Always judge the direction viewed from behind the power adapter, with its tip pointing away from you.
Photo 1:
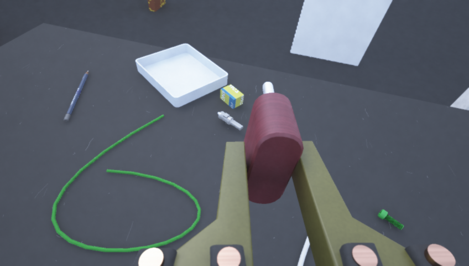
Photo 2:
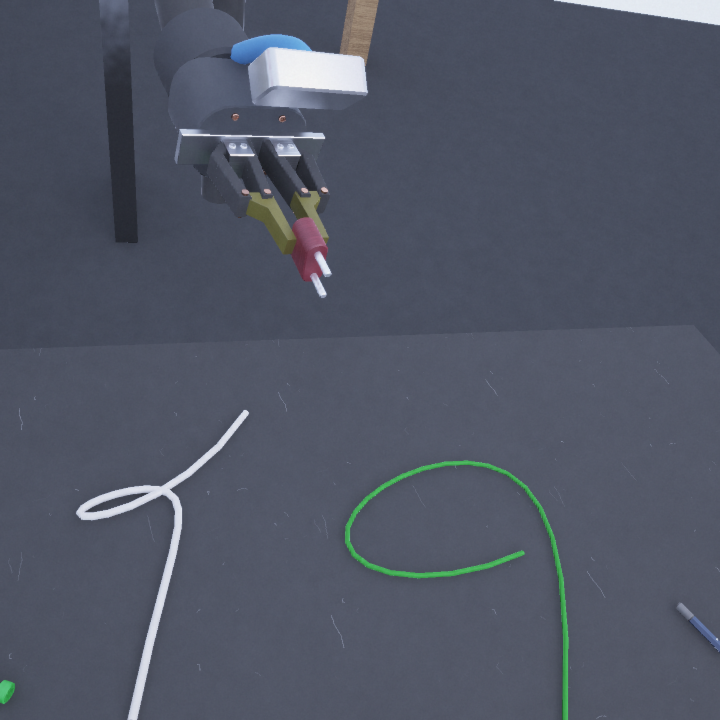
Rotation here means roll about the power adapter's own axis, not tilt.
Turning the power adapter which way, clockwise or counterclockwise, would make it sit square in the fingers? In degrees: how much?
10° counterclockwise
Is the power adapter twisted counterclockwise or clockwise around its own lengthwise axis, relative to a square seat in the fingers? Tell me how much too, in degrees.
10° clockwise
